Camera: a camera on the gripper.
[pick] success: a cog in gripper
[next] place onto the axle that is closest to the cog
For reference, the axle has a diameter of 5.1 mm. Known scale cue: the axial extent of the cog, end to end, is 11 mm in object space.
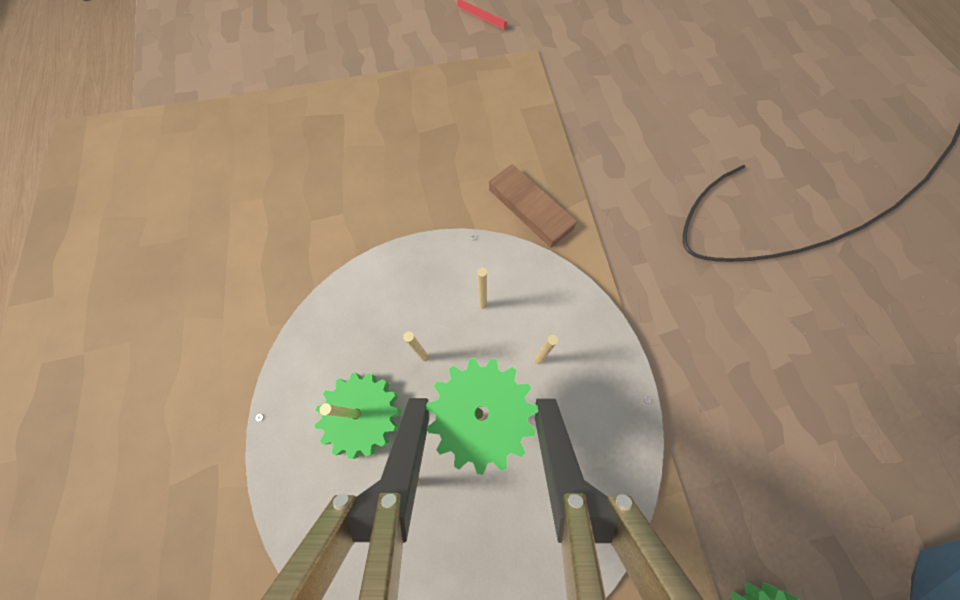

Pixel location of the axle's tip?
[478, 413]
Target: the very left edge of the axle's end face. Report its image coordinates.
[472, 413]
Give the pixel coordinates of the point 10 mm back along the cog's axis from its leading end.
[481, 413]
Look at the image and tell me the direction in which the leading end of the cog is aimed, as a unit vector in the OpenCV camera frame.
[0.03, 0.29, 0.96]
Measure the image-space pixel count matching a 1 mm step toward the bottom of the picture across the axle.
2.2
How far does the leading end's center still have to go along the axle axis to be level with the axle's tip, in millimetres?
Unclear from nearly end-on: roughly 0 to 10 mm. A side view would help.
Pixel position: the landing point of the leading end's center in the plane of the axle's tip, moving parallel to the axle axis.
[482, 413]
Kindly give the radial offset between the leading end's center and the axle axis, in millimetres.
2.0 mm
